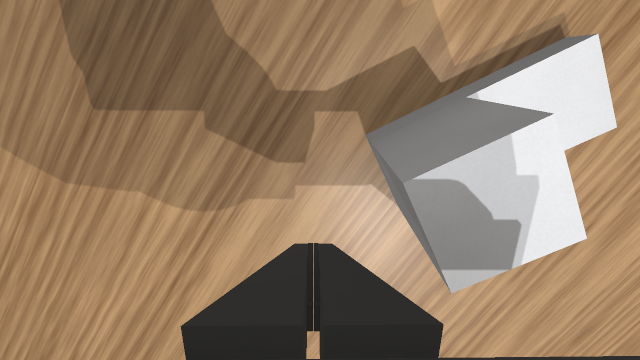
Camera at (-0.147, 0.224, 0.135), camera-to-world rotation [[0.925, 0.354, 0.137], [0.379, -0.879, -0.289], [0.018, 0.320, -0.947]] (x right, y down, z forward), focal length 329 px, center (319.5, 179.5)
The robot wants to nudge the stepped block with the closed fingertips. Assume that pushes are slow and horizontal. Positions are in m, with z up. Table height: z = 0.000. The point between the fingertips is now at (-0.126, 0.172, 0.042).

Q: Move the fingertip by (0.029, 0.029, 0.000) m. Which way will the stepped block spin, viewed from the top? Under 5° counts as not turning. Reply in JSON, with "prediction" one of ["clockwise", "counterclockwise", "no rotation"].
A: {"prediction": "no rotation"}
